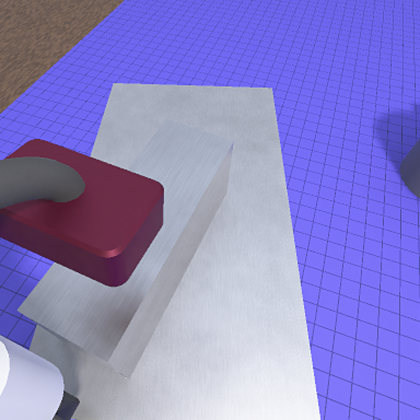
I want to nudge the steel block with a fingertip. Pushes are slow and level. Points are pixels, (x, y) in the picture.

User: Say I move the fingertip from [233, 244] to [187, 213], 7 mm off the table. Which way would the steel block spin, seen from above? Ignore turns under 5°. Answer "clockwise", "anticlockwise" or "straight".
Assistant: anticlockwise
